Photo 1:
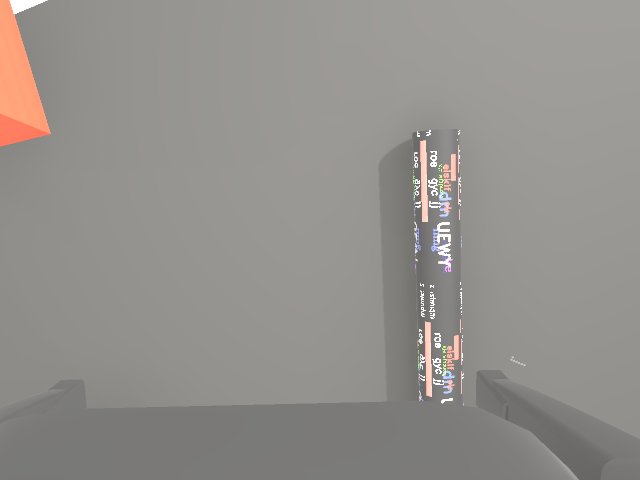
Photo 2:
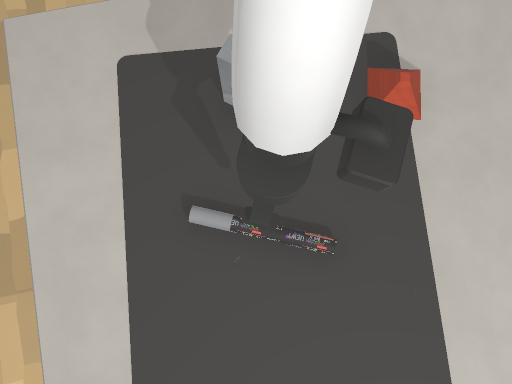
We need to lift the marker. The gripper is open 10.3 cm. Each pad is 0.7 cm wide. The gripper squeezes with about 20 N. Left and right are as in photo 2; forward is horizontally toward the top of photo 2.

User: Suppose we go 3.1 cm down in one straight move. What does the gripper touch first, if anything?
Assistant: Nothing
